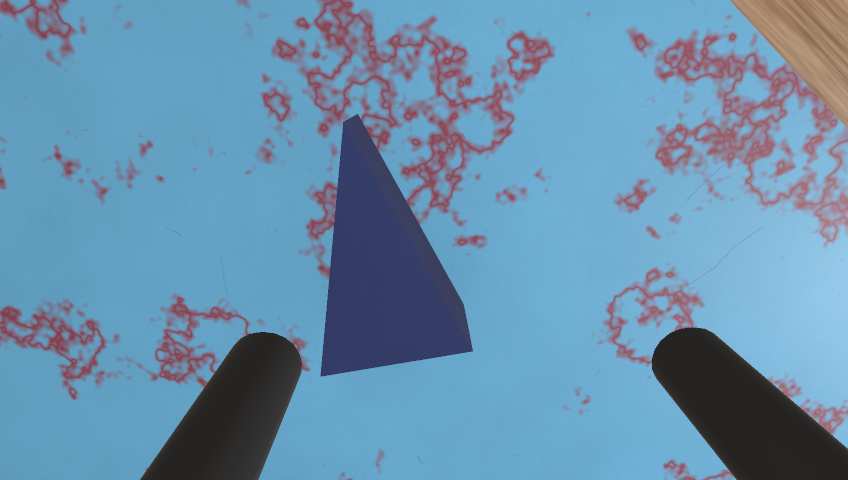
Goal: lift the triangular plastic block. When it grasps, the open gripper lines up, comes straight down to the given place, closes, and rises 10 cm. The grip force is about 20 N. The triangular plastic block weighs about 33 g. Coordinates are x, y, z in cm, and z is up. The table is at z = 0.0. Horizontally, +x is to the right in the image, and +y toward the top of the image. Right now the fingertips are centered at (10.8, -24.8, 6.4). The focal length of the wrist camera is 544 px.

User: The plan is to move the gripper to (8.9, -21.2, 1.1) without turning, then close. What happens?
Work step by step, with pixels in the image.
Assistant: Open fingertips: (263, 133) and (511, 131)
Their height above the table: 1.1 cm
Way in: clear.
The fingers overlap it by 1.9 cm from their tips.
Width at the pads: 0.2 cm
Once gripped, the pads press on it about 20° from head-on.
Weight: about 33 g
Center of mass: (383, 269), 3.5 cm horizontally from the middle of where it's gripped
The pads can hold that.
Answer: It's held firmly, and lifts cleanly.
